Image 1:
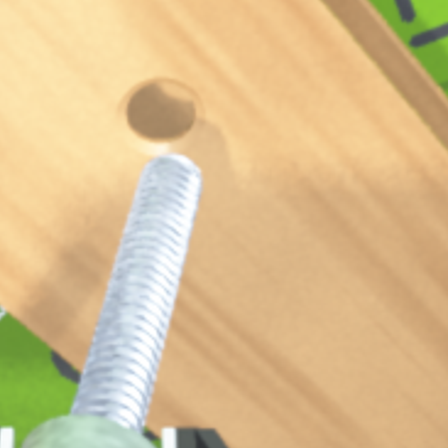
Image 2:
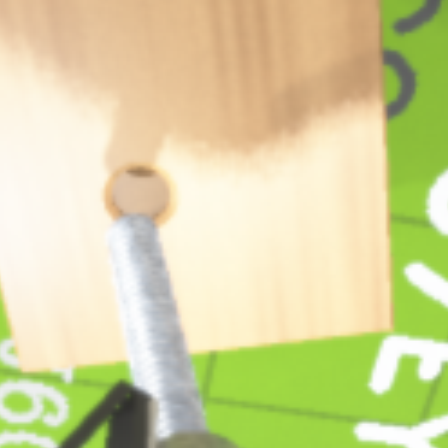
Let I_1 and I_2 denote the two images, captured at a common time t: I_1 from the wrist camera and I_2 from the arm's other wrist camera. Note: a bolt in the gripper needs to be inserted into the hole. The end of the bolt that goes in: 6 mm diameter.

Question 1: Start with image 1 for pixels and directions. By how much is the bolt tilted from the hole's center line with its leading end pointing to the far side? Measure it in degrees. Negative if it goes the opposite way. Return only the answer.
1
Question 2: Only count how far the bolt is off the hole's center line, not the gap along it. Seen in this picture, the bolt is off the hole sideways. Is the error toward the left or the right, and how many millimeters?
Toward the right, 1.0 mm
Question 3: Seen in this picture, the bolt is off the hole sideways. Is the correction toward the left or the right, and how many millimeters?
Toward the left, 1.0 mm
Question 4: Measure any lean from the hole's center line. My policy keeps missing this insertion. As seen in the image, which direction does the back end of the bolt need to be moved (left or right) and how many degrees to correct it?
Right, 10 degrees
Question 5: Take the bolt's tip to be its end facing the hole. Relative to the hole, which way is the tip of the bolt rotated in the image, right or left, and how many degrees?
Right, 10 degrees
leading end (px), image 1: [172, 178]
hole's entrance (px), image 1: [160, 117]
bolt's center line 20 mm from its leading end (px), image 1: [136, 311]
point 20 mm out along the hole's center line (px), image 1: [163, 239]
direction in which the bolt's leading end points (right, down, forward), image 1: [0.17, -0.70, 0.70]
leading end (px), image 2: [132, 233]
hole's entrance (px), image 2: [141, 197]
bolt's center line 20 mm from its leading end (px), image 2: [156, 345]
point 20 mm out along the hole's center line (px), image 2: [137, 282]
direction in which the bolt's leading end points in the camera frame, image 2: [-0.18, -0.68, 0.71]
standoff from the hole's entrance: 10.4 mm
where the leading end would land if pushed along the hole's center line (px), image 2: [134, 192]
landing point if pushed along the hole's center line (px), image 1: [170, 118]
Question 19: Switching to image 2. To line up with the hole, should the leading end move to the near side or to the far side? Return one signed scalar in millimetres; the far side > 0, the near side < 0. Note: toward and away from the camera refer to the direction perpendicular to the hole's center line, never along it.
0.6
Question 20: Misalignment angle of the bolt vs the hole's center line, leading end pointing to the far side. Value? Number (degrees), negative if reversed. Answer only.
-5
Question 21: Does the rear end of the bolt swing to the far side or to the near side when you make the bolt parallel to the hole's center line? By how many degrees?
near side, 5 deg
